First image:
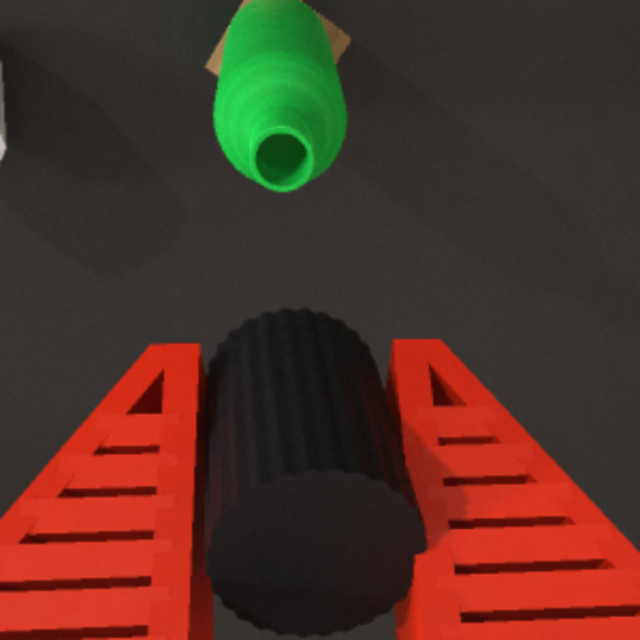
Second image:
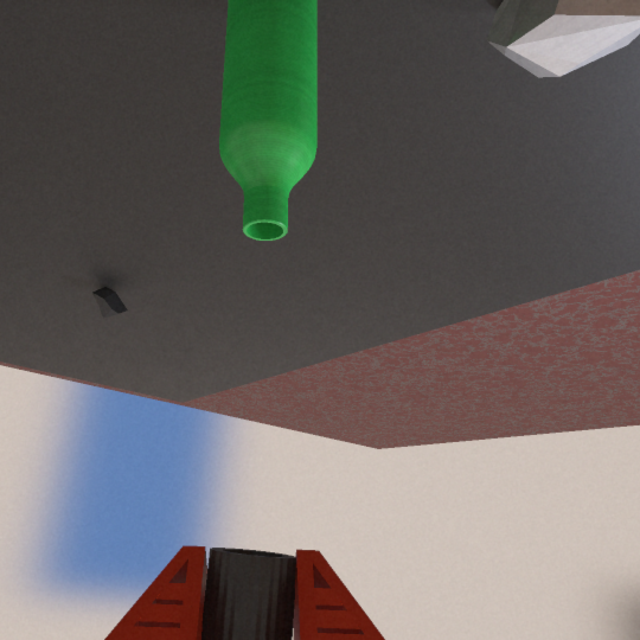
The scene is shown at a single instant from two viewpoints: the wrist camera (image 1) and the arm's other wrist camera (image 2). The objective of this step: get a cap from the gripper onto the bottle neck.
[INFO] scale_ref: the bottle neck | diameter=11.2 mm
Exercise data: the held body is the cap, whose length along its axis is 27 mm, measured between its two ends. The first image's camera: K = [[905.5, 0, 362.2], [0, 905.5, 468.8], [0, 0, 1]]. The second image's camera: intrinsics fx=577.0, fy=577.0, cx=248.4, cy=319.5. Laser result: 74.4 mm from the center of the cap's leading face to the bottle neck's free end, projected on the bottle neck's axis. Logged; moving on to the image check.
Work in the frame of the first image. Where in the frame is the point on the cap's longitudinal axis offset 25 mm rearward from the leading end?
(315, 540)

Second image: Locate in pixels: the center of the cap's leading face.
(253, 552)

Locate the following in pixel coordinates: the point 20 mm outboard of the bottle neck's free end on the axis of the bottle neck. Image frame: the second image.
(262, 306)

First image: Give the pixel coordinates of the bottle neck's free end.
(282, 160)

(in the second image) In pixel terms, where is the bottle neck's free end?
(265, 231)

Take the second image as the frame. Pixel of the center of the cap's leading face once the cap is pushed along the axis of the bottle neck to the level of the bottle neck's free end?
(264, 231)

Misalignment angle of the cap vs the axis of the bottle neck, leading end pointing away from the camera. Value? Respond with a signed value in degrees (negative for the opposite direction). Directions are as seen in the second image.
0

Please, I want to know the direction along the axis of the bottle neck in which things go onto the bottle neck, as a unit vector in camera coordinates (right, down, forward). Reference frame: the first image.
[-0.08, -0.59, 0.80]

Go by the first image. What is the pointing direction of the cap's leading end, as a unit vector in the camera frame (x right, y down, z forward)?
[-0.14, -0.59, 0.80]

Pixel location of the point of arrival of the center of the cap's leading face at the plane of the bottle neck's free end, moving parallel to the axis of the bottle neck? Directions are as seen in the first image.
(283, 160)

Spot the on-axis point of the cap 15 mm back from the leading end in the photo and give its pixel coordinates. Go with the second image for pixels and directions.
(246, 633)

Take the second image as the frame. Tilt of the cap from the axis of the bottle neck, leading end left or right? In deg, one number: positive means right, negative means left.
3

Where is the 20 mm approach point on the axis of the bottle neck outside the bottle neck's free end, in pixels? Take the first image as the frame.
(283, 202)

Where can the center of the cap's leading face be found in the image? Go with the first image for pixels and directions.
(292, 386)

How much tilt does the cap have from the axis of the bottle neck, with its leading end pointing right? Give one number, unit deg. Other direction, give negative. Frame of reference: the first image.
-3

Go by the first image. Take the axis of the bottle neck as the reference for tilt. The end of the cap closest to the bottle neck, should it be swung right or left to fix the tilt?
It should be swung right.
